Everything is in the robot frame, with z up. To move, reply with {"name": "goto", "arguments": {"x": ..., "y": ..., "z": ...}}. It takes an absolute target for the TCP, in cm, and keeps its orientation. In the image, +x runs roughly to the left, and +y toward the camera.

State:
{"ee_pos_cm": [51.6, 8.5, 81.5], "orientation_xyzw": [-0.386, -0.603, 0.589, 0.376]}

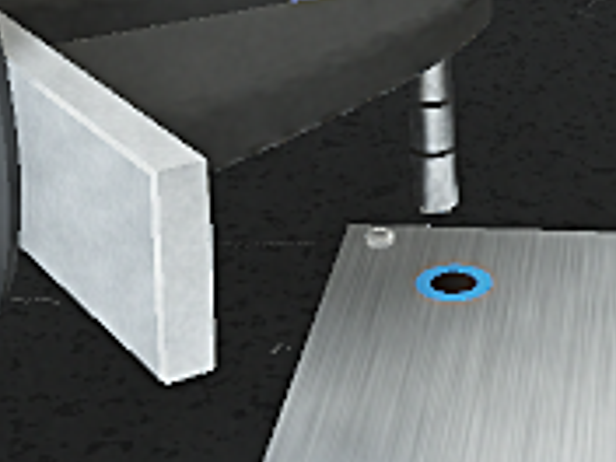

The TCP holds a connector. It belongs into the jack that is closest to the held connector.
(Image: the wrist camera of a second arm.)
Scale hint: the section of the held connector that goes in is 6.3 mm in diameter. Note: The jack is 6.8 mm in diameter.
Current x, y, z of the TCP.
[51.6, 8.5, 81.5]
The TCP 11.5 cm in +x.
{"name": "goto", "arguments": {"x": 63.1, "y": 8.5, "z": 81.5}}
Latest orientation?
[-0.386, -0.603, 0.589, 0.376]
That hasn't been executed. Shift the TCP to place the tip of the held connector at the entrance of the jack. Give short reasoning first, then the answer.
Now at [51.6, 8.5, 81.5]
Move by [-0.2, 0.4, -1.0]
x: 51.6 - 0.2 = 51.4
y: 8.5 + 0.4 = 8.9
z: 81.5 - 1.0 = 80.5
So: {"name": "goto", "arguments": {"x": 51.4, "y": 8.9, "z": 80.5}}
